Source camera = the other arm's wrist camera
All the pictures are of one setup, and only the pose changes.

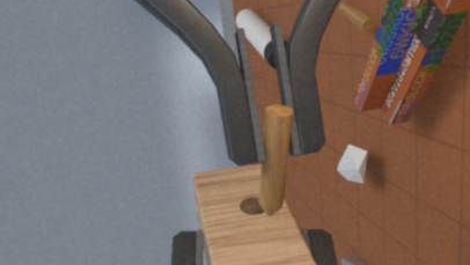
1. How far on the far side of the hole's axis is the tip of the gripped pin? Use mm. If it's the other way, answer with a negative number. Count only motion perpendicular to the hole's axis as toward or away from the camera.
-4
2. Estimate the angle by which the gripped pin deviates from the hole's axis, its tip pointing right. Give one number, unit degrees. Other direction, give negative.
-3
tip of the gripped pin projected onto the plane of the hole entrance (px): (270, 214)
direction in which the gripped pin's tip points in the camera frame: [-0.01, 0.84, 0.54]

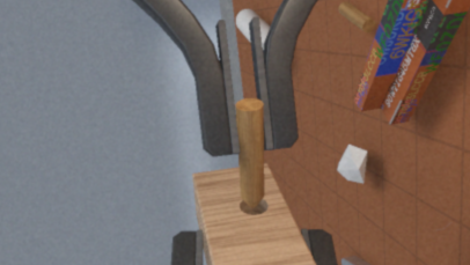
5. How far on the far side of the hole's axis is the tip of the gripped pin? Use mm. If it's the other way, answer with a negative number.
-2
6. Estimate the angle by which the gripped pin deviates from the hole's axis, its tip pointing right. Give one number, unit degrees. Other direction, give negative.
1
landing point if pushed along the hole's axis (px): (252, 211)
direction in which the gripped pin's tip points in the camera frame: [0.06, 0.81, 0.58]

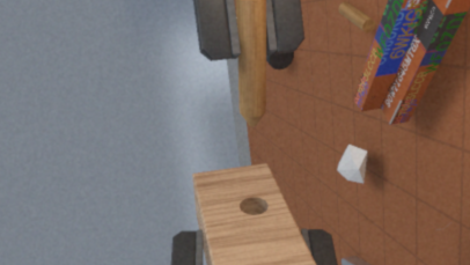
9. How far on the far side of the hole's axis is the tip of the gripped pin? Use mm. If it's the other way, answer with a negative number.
0
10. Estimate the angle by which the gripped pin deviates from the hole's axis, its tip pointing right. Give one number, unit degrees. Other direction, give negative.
0
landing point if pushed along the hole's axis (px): (253, 205)
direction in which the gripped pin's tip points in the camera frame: [0.05, 0.83, 0.56]

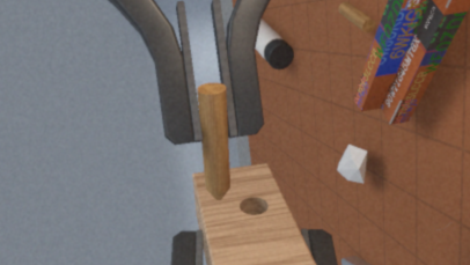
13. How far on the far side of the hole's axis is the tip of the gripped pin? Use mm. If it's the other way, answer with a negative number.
-5
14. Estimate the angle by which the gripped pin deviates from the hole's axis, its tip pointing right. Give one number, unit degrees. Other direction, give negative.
0
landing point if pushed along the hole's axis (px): (220, 220)
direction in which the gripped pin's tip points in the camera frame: [0.05, 0.83, 0.56]

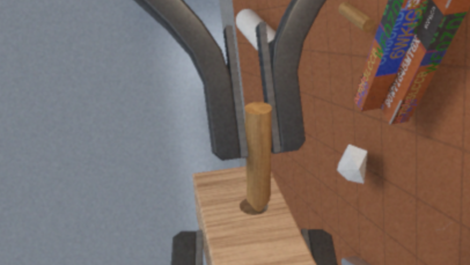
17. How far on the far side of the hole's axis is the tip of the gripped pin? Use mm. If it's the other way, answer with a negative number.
-2
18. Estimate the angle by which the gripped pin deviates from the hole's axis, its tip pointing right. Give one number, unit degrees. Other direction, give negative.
0
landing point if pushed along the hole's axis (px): (258, 209)
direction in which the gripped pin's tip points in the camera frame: [0.05, 0.83, 0.56]

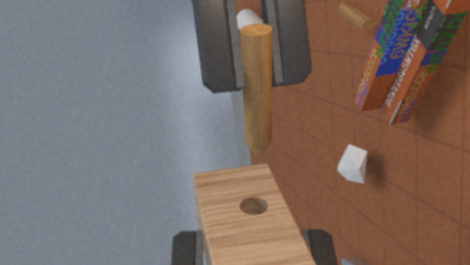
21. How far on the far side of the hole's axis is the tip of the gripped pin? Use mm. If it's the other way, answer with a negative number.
-6
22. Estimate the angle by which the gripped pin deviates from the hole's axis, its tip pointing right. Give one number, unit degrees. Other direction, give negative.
1
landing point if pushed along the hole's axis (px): (258, 220)
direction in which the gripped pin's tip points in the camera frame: [0.06, 0.79, 0.61]

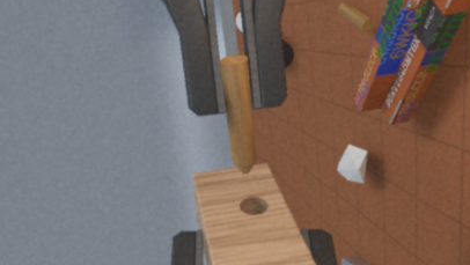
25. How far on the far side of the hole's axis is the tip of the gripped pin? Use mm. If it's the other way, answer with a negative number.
0
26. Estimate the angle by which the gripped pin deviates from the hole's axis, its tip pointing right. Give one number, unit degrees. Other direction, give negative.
4
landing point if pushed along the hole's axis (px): (246, 206)
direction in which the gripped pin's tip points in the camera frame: [0.12, 0.85, 0.52]

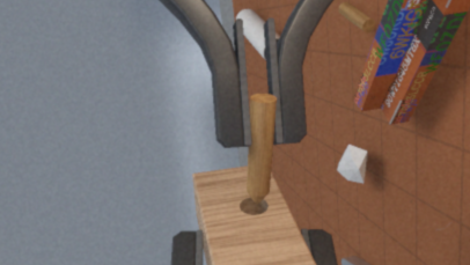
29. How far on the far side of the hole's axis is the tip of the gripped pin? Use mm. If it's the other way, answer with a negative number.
1
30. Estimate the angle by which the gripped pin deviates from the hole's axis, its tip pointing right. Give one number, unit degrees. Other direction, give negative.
-3
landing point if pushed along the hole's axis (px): (257, 202)
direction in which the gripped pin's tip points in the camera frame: [-0.01, 0.87, 0.50]
